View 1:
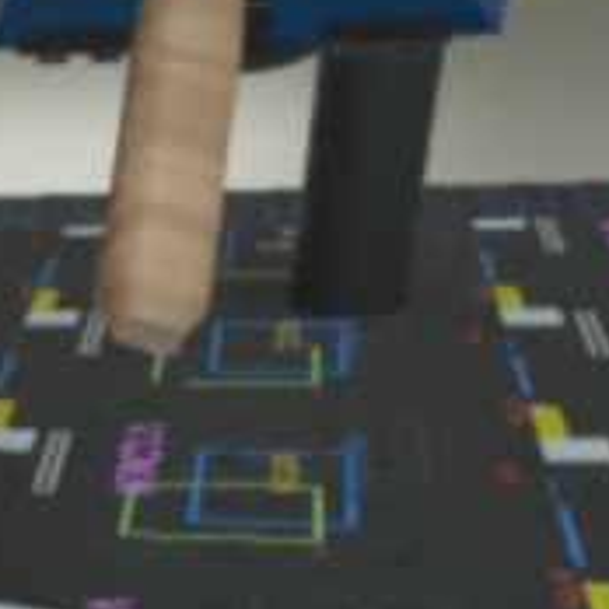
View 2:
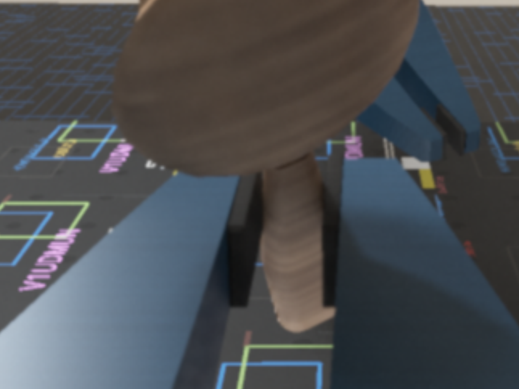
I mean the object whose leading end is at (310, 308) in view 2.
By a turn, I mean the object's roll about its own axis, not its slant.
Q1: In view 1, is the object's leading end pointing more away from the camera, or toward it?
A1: toward
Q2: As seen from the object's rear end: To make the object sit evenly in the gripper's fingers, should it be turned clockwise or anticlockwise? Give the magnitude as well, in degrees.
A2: clockwise, 26°
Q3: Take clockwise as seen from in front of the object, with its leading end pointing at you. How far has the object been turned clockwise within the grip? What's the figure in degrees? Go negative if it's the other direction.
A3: +26
